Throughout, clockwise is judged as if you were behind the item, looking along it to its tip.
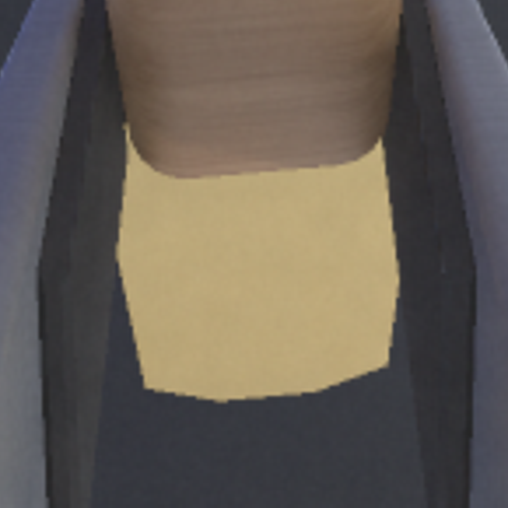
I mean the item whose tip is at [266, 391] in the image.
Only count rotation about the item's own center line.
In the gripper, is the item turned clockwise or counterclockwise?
counterclockwise
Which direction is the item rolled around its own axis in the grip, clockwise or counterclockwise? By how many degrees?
counterclockwise, 5°
